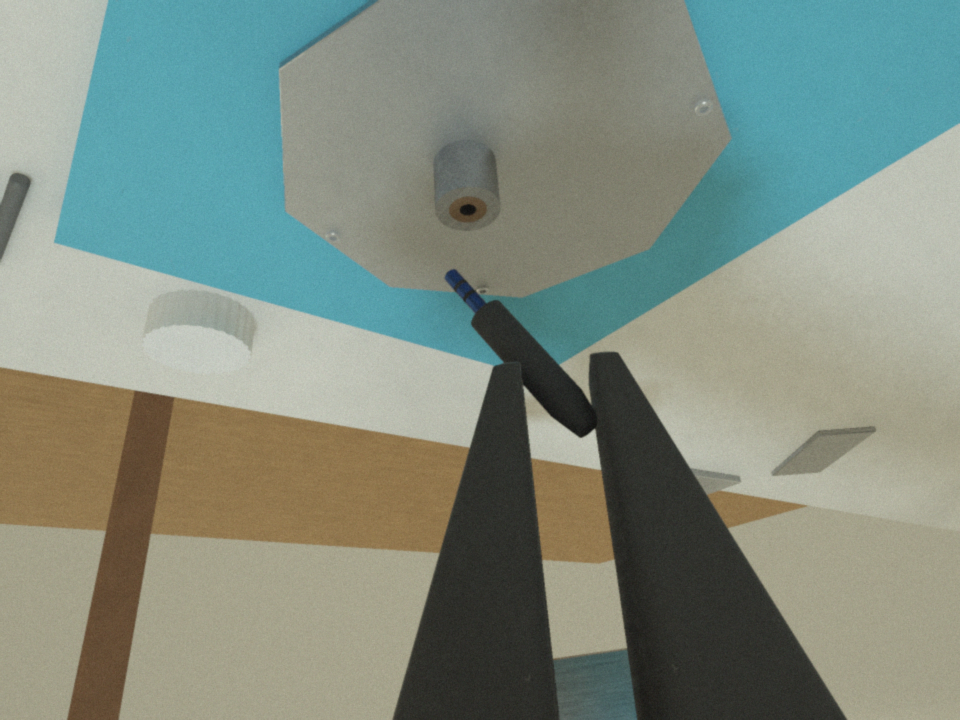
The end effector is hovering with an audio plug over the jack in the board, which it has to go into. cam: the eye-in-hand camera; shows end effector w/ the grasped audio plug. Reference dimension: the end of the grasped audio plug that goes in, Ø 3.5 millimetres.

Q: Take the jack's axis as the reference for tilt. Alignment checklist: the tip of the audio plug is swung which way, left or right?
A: left

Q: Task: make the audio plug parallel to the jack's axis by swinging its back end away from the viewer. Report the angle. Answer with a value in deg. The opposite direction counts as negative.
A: 3

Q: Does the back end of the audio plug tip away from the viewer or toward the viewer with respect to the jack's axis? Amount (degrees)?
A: toward, 3 deg

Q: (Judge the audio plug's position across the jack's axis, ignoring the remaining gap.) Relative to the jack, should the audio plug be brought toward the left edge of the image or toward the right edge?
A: It should be brought toward the right edge.

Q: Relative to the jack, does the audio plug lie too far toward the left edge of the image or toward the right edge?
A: It lies too far toward the left edge.

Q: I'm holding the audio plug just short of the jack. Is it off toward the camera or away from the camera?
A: It's off toward the camera.

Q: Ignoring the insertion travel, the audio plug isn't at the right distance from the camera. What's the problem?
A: It's too close to the camera.

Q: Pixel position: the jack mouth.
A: (467, 209)

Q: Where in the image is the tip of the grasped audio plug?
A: (449, 273)

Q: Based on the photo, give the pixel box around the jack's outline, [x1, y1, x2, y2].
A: [459, 204, 476, 215]

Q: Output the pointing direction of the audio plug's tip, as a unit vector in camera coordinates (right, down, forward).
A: [-0.59, -0.69, 0.42]

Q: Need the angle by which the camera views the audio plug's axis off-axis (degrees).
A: 58 deg

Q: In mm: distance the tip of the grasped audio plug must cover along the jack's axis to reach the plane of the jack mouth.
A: 19.7 mm

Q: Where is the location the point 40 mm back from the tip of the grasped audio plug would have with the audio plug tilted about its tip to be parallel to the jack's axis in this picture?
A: (458, 439)

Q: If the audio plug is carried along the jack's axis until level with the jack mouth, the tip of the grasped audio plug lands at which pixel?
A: (446, 206)
